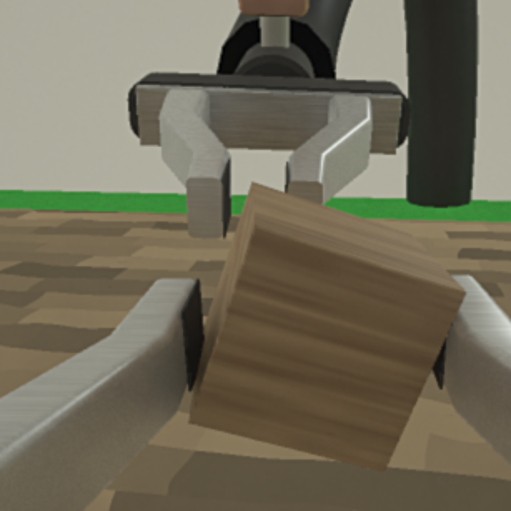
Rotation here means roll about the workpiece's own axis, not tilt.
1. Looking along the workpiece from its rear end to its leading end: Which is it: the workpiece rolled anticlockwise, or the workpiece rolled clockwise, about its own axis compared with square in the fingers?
clockwise

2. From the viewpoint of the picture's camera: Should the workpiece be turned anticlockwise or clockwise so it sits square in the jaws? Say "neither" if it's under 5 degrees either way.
anticlockwise
